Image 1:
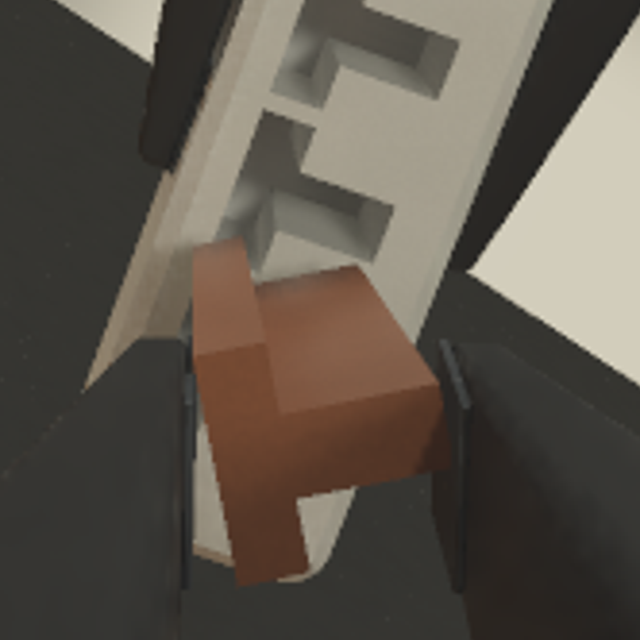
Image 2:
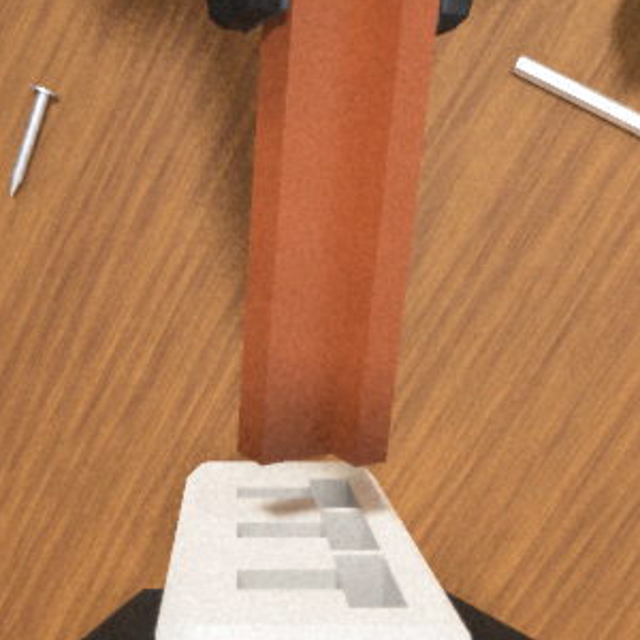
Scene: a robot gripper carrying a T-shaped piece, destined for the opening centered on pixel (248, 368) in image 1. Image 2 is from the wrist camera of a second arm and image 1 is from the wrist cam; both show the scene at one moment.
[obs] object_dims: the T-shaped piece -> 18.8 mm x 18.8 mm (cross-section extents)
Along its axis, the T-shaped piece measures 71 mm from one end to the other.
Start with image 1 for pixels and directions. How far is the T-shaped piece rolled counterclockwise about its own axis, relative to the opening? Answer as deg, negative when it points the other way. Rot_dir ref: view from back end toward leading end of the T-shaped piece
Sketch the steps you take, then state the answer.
Across its leading end, its midline runs from (208, 322) to (363, 291)
Matched to the opening, that would run from (212, 280) to (359, 333)
So it's rolled about 31° counterclockwise
Answer: +31

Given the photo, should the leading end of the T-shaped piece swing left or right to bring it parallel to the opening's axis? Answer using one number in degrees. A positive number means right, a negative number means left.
+1

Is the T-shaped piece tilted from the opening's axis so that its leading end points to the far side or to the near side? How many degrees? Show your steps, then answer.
Leading end at (286, 306)
50 mm back along its center line: (313, 393)
If it were straight, that would be at (313, 478)
The difference has a component of 81.8 px to the near side
At about 10.31 px/mm, that's 81.8 / 10.31 = 7.9 mm
Its back end leans asin(7.9 / 50) = 9° that way, so its leading end points to the far side
Answer: 9° to the far side

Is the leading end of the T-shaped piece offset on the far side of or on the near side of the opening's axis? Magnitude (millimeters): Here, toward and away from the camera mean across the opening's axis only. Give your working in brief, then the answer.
Image 1: leading end at (286, 306), opening at (248, 368)
Image 2: leading end at (300, 450), opening at (294, 492)
Let g be the gap along the axis, d the offset away from image 1's camera, and s the offset to the right in image 1
s ≈ 5.5 mm
In image 1 it looks -6.9 mm out along the axis: 0.35 g + 0.94 d - 0.03 s = -6.9
In image 2 it looks 6.6 mm out along the axis: 0.97 g + 0.21 d - 0.12 s = 6.6
Solving: g = 9.8 mm, d = -10.8 mm
Answer: 10.8 mm to the near side

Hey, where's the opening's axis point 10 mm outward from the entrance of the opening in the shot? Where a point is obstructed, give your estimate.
(250, 397)

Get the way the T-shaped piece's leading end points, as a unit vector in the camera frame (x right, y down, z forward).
[-0.03, -0.03, 1.00]

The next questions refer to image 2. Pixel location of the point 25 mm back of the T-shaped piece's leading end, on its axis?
(313, 289)

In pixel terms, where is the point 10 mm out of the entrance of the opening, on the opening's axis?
(295, 434)

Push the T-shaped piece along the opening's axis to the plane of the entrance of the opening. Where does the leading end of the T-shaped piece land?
(299, 511)

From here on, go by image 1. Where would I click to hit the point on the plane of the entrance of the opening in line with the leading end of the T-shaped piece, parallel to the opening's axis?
(282, 282)
